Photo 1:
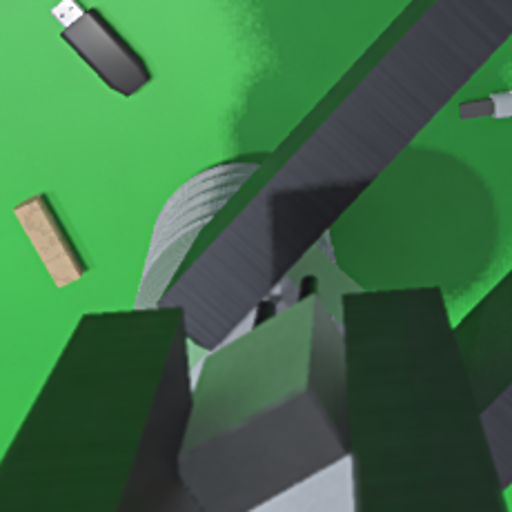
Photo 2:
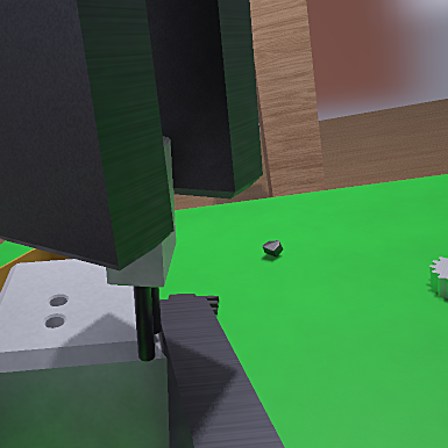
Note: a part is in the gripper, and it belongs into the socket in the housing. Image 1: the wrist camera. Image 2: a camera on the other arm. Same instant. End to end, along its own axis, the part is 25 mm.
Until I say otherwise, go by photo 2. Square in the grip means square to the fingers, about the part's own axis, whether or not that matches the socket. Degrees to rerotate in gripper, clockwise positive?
+28°

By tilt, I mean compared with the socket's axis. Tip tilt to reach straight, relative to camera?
2° away from the camera.

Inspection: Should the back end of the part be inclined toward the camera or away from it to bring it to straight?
The back end should be inclined 2° toward the camera.

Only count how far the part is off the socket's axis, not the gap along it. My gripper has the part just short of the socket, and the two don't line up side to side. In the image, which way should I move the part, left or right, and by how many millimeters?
Left, 12.0 mm

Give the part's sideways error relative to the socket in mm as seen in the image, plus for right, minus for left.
+12.0 mm

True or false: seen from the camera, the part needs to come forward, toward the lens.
False

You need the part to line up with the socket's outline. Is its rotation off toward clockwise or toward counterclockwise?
It's off toward clockwise.

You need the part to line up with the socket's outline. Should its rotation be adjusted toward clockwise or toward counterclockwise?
It should be adjusted toward counterclockwise.

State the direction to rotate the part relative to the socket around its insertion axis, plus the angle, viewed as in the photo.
counterclockwise, 17°
